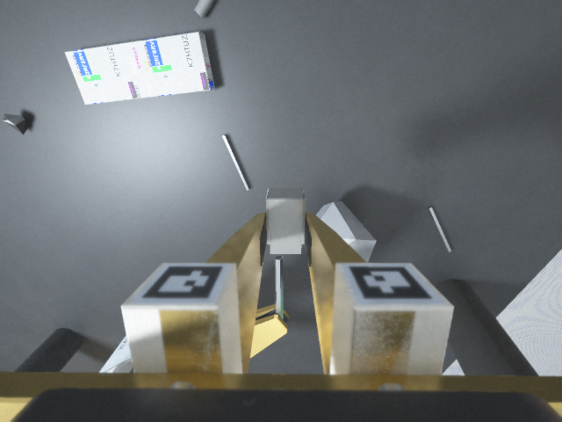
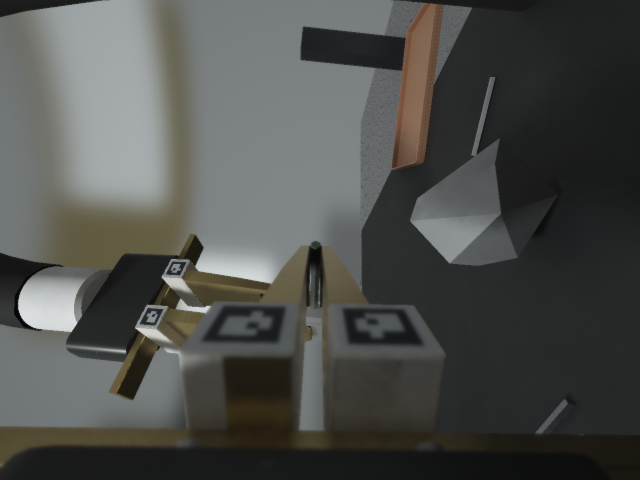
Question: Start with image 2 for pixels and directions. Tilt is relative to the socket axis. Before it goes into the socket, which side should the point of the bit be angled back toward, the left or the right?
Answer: It should be angled back toward the right.
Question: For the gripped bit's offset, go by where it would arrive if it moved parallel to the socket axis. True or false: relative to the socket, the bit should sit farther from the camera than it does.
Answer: True
